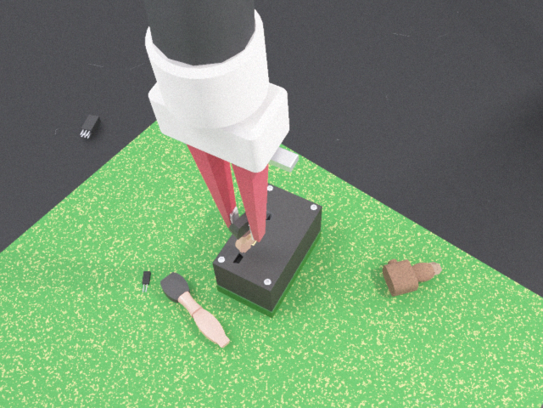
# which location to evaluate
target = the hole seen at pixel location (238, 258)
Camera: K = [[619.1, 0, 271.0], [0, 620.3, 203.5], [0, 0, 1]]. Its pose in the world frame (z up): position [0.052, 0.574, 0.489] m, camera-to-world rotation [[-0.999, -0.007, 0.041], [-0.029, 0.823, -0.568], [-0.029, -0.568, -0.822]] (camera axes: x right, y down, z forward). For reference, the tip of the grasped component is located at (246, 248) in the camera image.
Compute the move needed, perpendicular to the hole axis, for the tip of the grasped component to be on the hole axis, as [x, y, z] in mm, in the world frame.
[6.3, 5.9, 0.0]

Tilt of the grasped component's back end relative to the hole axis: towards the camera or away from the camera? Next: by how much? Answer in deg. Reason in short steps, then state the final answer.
Leading end at (246, 248)
50 mm back along its center line: (244, 232)
If it were straight, that would be at (241, 213)
The difference has a component of 16.7 px towards the camera
At about 1.14 px/mm, that's 16.7 / 1.14 = 14.6 mm
Its back end leans asin(14.6 / 50) = 17° that way, so its leading end points away from the camera
Answer: 17 deg towards

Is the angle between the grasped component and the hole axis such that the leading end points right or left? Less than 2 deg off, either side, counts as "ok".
ok

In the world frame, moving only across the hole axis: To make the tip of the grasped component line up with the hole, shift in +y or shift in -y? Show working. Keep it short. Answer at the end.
Move right ≈ -7.2 mm, along [-0.99, -0.17, 0.00]
Move away from the camera ≈ -4.8 mm, along [0.17, -0.99, 0.00]
y: -7.2 × -0.17 + -4.8 × -0.99 = 6.0 mm
Answer: +y

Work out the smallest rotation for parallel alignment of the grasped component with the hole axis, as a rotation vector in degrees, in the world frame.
[17, 3, 0]

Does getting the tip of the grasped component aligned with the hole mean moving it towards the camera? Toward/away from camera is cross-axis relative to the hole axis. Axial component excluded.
Yes

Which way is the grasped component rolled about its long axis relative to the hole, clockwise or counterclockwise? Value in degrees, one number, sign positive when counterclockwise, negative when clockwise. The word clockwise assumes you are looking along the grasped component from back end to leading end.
-18

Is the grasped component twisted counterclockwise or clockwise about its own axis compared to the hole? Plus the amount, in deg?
18 deg clockwise
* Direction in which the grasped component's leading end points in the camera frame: [-0.02, 0.31, 0.95]
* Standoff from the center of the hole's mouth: 7.1 mm
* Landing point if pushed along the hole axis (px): (246, 252)
